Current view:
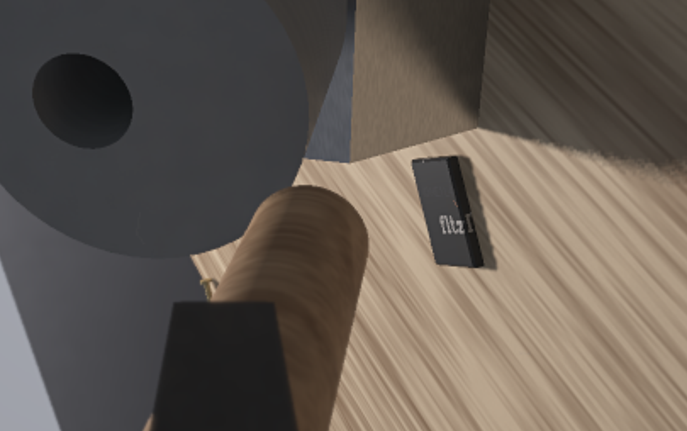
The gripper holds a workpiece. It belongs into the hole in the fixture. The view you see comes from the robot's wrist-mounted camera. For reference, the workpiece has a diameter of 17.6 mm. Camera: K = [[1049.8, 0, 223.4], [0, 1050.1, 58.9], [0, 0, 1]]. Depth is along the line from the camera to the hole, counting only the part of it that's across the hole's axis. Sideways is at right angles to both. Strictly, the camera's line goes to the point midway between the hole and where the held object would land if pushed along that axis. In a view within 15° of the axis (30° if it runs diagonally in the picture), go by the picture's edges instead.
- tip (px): [308, 241]
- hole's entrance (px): [82, 102]
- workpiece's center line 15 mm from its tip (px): [291, 288]
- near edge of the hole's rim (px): [101, 60]
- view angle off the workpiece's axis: 26 degrees
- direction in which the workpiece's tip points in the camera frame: [0.23, -0.25, 0.94]
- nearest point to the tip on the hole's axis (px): [36, 157]
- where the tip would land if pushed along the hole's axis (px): [328, 175]
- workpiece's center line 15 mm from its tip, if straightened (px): [289, 305]
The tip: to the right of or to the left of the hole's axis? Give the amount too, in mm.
41 mm right
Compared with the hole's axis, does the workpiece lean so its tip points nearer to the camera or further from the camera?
further
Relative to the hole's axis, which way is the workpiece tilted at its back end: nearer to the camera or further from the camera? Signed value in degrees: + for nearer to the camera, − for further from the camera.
10
